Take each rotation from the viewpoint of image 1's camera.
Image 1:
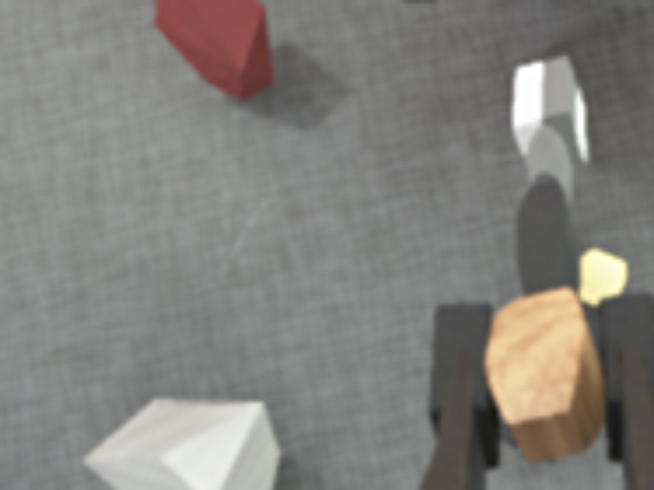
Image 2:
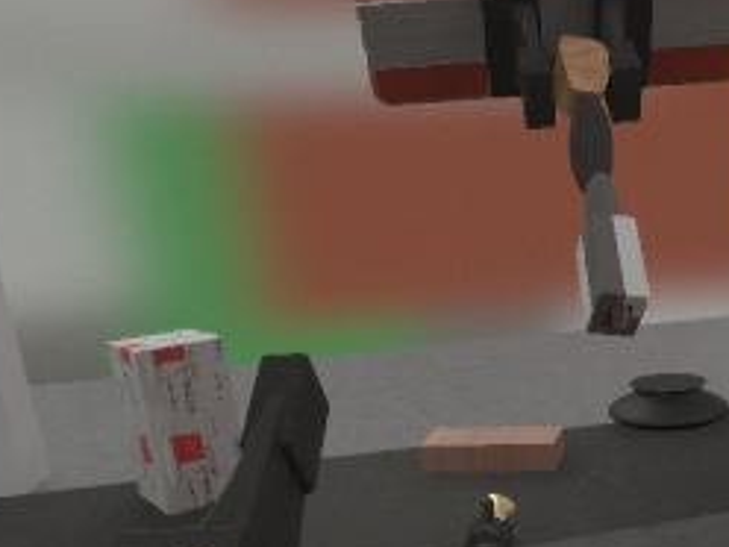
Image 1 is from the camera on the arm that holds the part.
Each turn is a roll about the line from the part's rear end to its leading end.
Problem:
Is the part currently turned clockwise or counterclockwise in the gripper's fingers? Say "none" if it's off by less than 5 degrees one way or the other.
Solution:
counterclockwise
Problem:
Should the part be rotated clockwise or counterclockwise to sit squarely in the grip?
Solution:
clockwise
